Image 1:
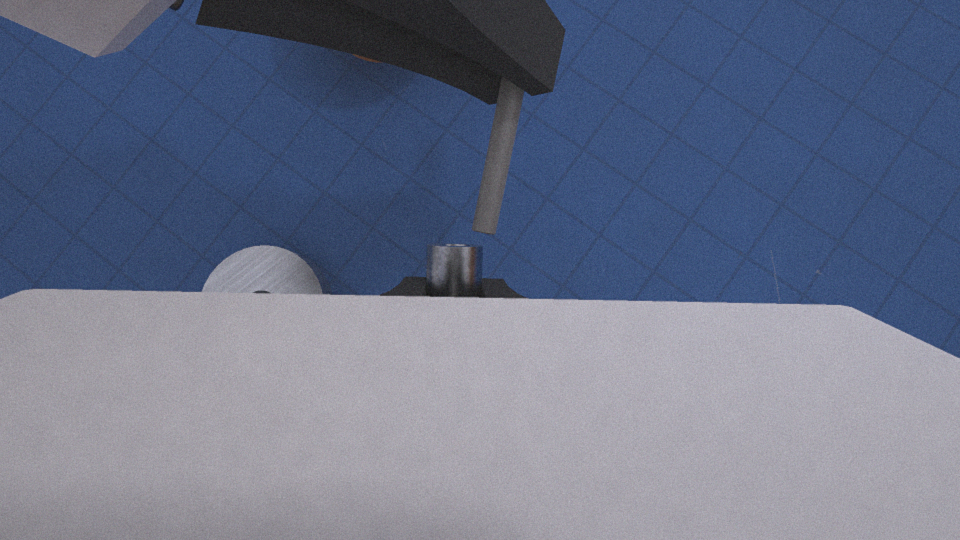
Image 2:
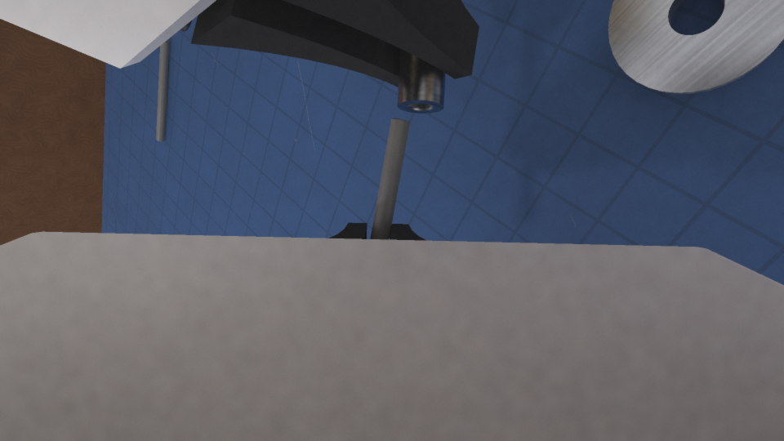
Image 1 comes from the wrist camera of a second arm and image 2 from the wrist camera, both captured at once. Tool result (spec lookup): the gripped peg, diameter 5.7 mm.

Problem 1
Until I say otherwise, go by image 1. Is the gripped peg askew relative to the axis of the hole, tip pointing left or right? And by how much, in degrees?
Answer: 10° left
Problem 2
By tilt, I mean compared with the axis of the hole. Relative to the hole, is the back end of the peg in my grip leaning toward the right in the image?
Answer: Yes
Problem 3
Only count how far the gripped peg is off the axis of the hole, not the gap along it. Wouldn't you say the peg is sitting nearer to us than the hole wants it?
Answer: Yes
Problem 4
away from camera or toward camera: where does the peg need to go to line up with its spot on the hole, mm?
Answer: away from camera, 0.7 mm
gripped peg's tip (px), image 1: [483, 232]
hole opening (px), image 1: [455, 245]
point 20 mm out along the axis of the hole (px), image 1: [457, 159]
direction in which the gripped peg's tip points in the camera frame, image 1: [-0.20, 0.97, 0.11]
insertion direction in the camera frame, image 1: [-0.03, 0.99, 0.11]
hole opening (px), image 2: [420, 107]
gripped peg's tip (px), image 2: [401, 120]
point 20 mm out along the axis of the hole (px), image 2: [416, 176]
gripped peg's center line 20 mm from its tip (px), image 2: [389, 186]
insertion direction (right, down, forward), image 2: [0.05, -1.00, 0.01]
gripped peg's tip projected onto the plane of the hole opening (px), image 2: [401, 109]
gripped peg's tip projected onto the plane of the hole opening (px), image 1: [482, 246]
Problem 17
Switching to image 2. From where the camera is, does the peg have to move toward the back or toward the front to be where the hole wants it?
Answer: front
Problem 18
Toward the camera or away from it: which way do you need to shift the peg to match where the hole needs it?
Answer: Toward
